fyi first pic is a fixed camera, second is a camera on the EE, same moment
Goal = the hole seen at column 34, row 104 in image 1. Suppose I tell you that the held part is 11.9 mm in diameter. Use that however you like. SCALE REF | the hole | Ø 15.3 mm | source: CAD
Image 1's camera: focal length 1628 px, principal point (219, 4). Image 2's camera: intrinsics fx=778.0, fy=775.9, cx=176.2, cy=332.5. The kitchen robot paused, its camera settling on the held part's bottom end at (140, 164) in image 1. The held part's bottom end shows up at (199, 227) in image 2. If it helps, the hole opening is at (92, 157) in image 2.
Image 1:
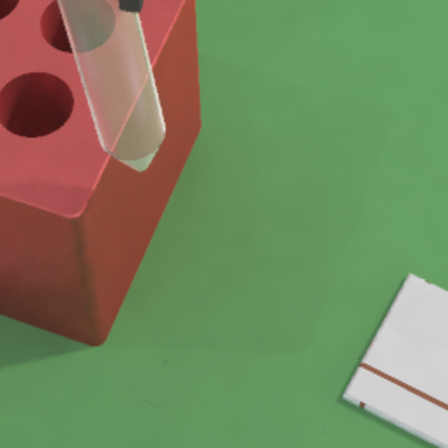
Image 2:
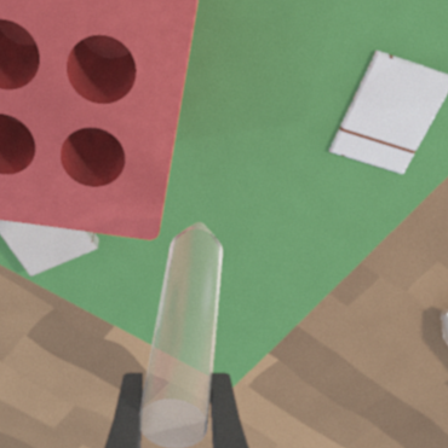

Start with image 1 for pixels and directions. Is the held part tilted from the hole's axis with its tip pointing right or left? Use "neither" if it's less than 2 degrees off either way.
Right
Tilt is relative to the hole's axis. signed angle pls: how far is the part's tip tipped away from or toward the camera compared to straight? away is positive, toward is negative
-2°
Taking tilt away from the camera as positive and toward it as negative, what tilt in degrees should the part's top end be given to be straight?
-2°
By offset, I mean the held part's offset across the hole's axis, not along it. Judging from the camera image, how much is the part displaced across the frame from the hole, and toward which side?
18 mm toward the right
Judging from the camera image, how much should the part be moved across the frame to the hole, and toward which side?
18 mm toward the left
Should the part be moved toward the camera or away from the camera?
away from the camera
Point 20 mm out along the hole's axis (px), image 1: (23, 44)
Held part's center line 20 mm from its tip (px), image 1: (124, 102)
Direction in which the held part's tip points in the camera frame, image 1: [0.11, 0.61, 0.79]
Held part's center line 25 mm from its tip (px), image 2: (191, 288)
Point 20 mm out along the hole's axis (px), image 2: (85, 199)
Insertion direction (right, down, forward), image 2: [0.00, -0.62, 0.78]
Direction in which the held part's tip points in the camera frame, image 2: [0.09, -0.62, 0.78]
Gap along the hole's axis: 8 mm
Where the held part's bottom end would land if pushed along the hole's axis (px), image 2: (198, 210)
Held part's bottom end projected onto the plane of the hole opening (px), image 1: (143, 187)
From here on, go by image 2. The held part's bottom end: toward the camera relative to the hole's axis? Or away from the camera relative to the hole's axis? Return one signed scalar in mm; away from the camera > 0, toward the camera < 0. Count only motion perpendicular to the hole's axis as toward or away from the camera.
12
